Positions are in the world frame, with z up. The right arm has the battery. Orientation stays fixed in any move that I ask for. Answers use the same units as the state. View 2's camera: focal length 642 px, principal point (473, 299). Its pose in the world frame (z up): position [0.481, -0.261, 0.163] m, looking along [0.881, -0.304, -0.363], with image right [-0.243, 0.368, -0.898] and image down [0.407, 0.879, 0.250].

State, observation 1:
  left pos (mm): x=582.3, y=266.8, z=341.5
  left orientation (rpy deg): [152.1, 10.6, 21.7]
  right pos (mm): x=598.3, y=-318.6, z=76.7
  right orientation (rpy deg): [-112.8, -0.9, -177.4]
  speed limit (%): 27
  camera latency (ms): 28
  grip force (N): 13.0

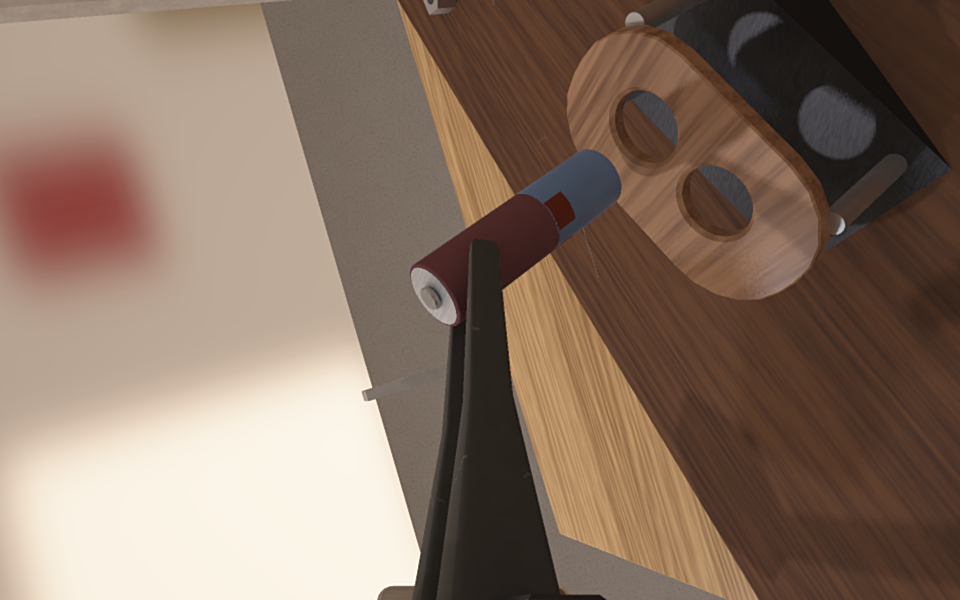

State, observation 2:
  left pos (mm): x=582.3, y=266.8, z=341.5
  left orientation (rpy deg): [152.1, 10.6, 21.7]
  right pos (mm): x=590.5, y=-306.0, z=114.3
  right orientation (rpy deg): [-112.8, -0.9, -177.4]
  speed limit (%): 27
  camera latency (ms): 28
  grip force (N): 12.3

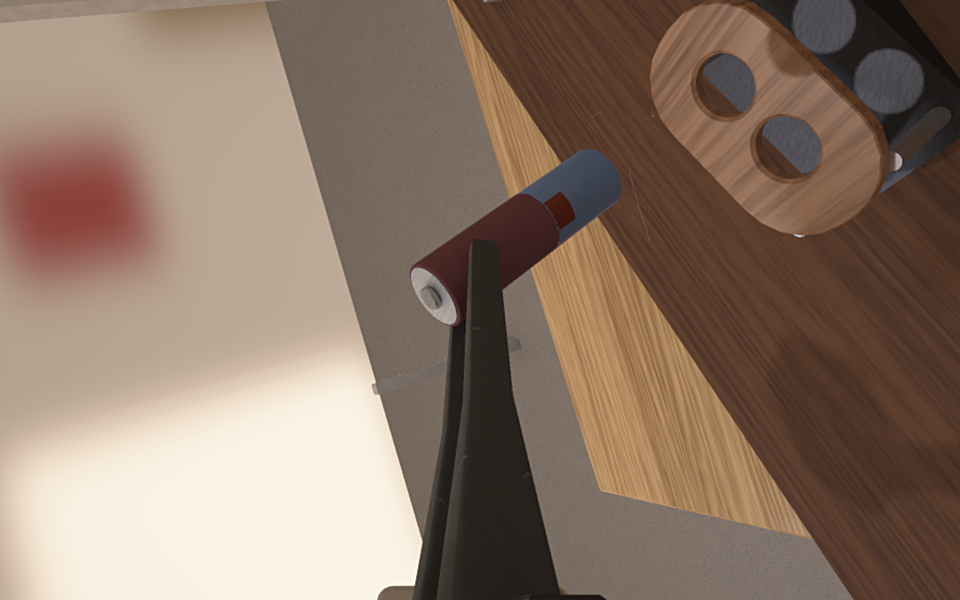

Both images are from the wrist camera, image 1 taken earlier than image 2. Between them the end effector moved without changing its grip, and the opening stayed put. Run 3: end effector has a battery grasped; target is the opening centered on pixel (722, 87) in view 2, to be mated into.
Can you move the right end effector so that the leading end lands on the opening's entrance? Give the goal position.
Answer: x=589.7, y=-323.4, z=66.0
